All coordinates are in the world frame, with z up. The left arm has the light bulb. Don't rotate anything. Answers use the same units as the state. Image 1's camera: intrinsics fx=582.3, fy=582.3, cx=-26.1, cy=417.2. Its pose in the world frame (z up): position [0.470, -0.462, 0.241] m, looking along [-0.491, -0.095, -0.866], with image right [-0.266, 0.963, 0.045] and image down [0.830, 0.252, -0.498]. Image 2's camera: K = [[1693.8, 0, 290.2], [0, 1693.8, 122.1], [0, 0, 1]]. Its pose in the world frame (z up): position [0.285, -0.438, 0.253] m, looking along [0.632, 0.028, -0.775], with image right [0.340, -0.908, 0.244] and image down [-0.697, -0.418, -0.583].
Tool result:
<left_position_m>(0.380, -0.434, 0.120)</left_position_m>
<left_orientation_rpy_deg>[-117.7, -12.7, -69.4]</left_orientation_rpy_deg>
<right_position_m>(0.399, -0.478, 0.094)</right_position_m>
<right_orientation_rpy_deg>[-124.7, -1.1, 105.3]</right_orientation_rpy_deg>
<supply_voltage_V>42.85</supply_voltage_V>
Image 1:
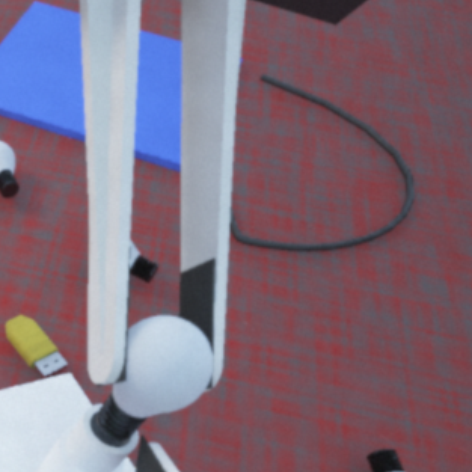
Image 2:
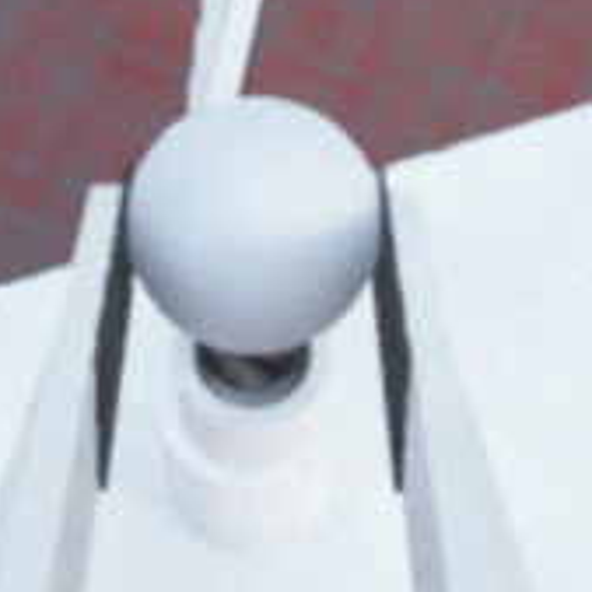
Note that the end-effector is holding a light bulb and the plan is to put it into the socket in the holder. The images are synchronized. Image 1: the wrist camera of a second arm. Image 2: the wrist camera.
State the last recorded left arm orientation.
[-117.7, -12.7, -69.4]
